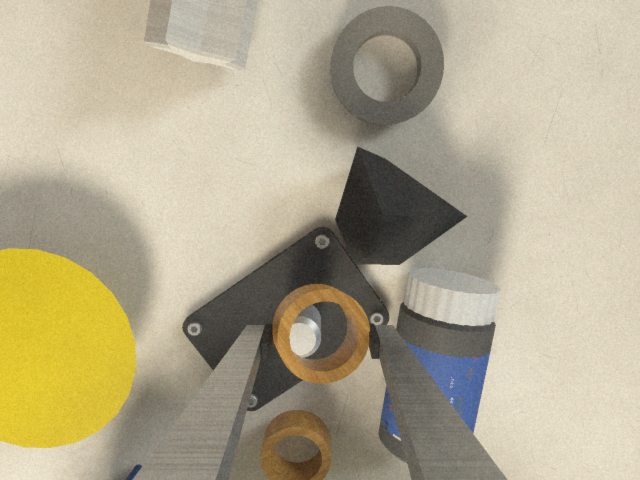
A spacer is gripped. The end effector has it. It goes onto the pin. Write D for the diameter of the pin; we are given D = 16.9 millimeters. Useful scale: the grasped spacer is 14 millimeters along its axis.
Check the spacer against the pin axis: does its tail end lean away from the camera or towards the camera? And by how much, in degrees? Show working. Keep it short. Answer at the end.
Leading end at (315, 327)
10 mm back along its center line: (321, 333)
If it were straight, that would be at (315, 338)
The difference has a component of 4.6 px towards the camera
At about 2.93 px/mm, that's 4.6 / 2.93 = 1.6 mm
Its tail end leans asin(1.6 / 10) = 9° that way, so its leading end points away from the camera
So: towards, 9°

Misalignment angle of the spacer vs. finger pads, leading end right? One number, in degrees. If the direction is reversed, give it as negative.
-12

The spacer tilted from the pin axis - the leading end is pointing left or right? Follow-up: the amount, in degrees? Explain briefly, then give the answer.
Leading end at (315, 327)
10 mm back along its center line: (321, 333)
If it were straight, that would be at (315, 338)
The difference has a component of 6.0 px right
At about 3.08 px/mm, that's 6.0 / 3.08 = 1.9 mm
Its tail end leans asin(1.9 / 10) = 11° that way, so its leading end points left
So: left, 11°

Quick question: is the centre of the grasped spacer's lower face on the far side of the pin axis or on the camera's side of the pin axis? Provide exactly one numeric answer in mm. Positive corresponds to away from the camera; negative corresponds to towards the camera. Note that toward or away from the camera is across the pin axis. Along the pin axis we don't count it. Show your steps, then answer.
Leading end at (315, 327), pin at (298, 339)
Gap along the axis ≈ 17.1 mm
Pushed straight on, it lands at (316, 311)
Its miss has a component of 28.7 px towards the camera
Scale that way ≈ 2.52 px/mm
Offset = 28.7 / 2.52 = 11.4 mm
So: -11.4

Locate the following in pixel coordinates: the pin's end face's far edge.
(297, 355)

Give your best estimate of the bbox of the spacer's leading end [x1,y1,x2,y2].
[272, 283, 358, 370]

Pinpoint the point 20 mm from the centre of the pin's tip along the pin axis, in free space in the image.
(296, 361)

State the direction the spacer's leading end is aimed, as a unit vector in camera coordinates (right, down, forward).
[-0.20, -0.03, 0.98]
